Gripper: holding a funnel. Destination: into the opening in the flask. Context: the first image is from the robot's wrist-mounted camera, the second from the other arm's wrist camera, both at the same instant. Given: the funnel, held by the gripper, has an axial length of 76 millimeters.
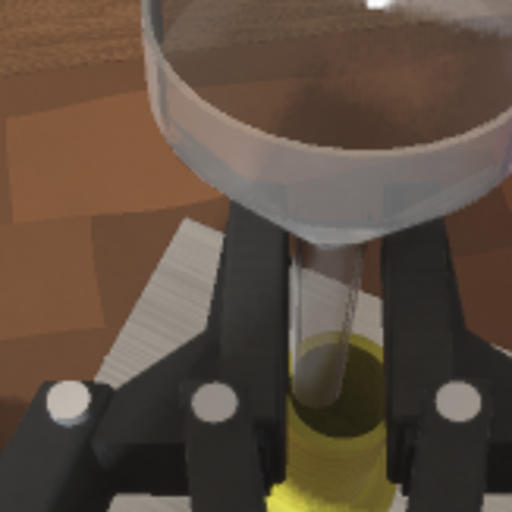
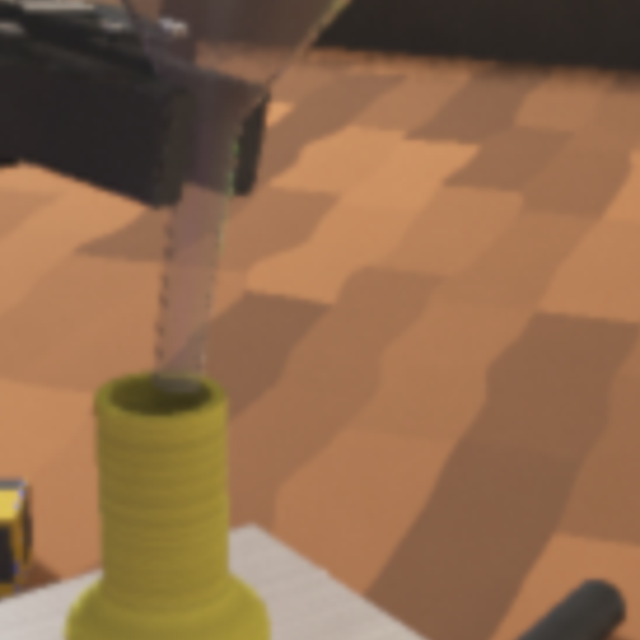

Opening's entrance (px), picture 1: (340, 389)
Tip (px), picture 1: (316, 386)
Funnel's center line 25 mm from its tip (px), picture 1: (325, 294)
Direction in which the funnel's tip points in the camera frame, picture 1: [-0.06, 0.64, 0.76]
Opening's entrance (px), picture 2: (160, 394)
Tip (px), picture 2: (176, 383)
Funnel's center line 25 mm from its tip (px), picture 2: (195, 227)
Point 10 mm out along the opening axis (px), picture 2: (158, 332)
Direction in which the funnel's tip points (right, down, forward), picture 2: [-0.15, 0.91, 0.39]
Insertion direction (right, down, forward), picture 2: [-0.01, 0.92, 0.39]
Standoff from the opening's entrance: 0.6 mm
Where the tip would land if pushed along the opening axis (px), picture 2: (176, 387)
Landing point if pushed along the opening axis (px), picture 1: (315, 387)
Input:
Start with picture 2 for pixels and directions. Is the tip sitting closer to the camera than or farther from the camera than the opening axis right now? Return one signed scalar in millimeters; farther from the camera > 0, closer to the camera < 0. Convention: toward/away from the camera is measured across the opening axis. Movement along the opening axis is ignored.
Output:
2.9
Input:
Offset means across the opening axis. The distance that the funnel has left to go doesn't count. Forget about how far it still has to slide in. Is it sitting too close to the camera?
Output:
No
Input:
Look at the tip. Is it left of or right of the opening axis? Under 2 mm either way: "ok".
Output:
Right
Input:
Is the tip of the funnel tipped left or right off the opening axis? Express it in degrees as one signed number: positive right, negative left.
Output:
-8
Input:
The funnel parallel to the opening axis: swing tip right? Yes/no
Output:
Yes
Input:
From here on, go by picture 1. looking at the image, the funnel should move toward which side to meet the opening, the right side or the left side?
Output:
the right side
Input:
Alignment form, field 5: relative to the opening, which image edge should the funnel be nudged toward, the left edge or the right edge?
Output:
Right edge
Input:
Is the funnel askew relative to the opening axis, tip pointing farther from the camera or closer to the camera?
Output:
Closer
